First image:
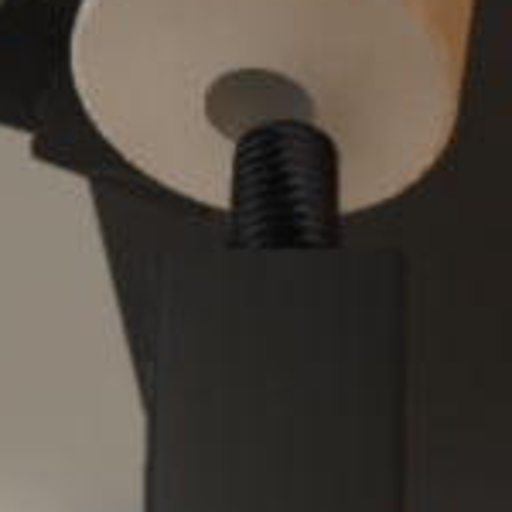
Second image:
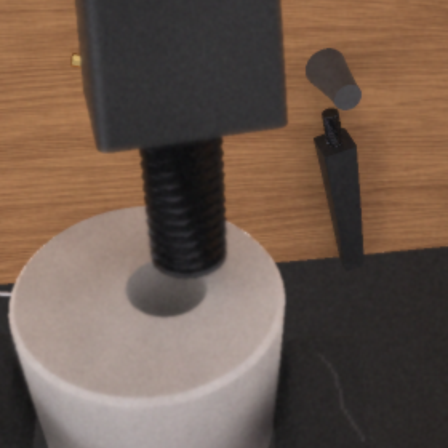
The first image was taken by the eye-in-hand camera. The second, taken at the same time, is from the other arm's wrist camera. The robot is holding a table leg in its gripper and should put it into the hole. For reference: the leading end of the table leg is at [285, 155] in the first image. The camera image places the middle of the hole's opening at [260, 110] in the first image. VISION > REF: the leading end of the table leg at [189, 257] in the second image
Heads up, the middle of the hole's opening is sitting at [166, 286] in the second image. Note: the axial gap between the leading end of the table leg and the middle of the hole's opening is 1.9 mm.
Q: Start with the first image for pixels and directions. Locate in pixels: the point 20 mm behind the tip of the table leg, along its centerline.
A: [282, 320]
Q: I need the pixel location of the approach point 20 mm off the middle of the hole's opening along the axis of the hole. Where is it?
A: [218, 270]
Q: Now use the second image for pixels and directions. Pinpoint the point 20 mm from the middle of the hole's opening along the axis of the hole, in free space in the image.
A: [156, 157]
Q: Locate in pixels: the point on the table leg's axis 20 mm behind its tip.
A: [178, 113]
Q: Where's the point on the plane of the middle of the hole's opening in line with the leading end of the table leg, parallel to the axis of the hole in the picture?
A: [189, 268]
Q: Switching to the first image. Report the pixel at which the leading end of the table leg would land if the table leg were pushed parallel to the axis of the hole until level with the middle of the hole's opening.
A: [289, 141]
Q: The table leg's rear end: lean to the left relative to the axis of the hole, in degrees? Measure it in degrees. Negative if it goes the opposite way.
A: -8
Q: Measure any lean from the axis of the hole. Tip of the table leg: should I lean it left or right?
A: Right.
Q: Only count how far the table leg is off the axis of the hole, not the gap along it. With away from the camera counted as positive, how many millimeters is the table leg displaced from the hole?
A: 2.9 mm
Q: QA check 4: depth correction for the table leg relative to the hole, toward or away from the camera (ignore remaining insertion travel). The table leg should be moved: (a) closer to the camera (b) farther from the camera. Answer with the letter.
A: a
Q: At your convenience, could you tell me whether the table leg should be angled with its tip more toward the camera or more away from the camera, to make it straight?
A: Toward
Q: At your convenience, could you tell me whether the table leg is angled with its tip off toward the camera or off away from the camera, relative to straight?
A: Away
